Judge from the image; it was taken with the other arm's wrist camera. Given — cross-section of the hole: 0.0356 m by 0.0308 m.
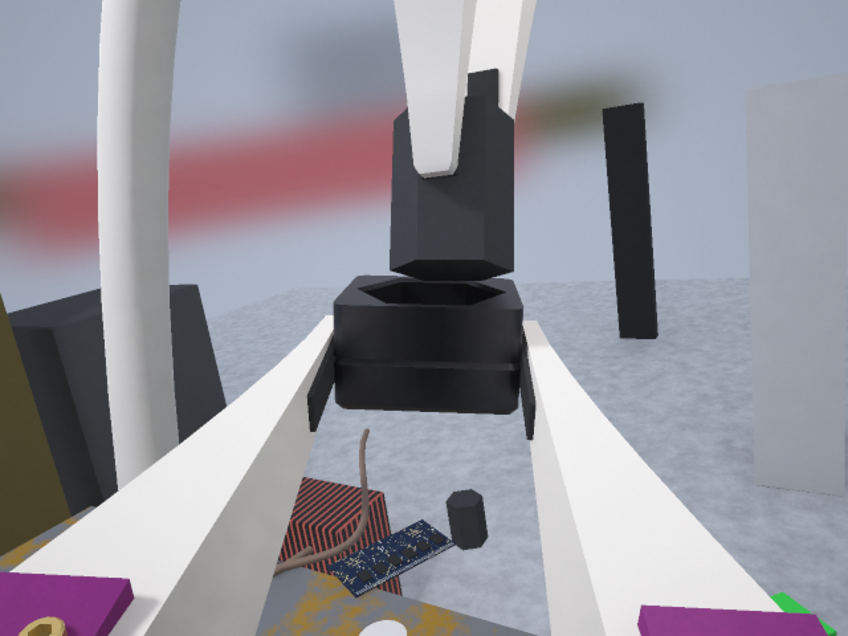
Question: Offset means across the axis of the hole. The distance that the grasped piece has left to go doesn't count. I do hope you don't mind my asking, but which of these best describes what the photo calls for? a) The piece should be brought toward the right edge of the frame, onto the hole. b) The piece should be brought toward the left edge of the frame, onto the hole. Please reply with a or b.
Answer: b
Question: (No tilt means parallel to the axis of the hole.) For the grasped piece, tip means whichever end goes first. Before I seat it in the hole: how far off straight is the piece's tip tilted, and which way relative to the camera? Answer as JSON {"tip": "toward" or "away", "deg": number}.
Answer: {"tip": "toward", "deg": 21}
